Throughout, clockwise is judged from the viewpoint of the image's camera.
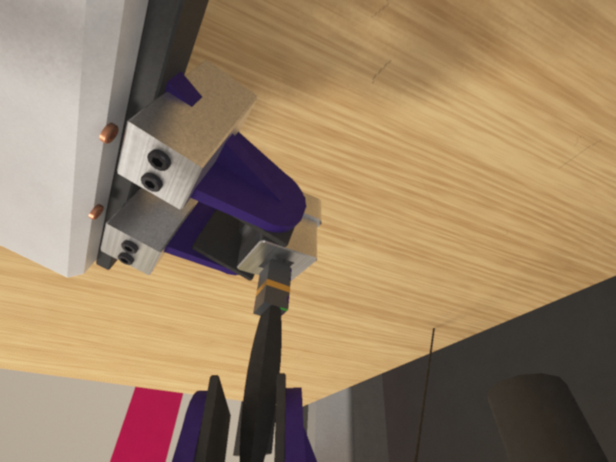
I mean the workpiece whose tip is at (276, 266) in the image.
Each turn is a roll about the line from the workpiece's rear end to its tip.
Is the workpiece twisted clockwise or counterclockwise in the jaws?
clockwise
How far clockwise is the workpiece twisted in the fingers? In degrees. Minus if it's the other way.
28
